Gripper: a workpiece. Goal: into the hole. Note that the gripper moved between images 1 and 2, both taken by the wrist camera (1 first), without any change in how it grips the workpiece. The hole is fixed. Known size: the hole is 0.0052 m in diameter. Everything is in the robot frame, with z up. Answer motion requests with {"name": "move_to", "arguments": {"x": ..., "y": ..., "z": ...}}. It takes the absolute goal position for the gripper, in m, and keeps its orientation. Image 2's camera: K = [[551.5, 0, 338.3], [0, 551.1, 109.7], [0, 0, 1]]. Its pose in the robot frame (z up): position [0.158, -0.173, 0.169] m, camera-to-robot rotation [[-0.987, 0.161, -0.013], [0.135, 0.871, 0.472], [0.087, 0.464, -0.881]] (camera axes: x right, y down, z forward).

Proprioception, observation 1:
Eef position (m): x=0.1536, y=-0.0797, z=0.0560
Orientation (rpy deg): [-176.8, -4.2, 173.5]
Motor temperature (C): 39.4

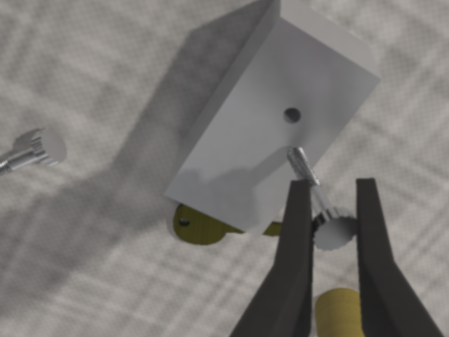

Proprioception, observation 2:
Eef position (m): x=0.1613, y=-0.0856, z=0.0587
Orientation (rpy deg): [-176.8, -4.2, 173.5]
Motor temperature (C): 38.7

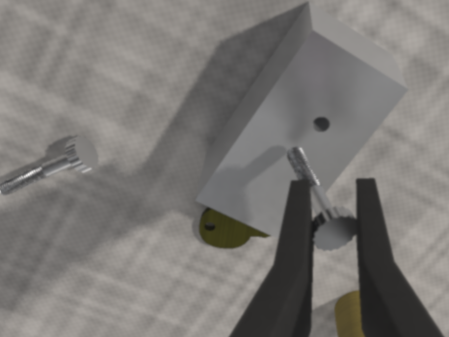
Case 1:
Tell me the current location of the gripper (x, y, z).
x=0.1613, y=-0.0856, z=0.0587
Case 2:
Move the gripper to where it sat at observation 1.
{"name": "move_to", "arguments": {"x": 0.1536, "y": -0.0797, "z": 0.0560}}
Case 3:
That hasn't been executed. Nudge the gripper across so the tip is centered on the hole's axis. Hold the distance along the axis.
{"name": "move_to", "arguments": {"x": 0.1523, "y": -0.0908, "z": 0.0587}}
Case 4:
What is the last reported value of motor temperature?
38.7 C
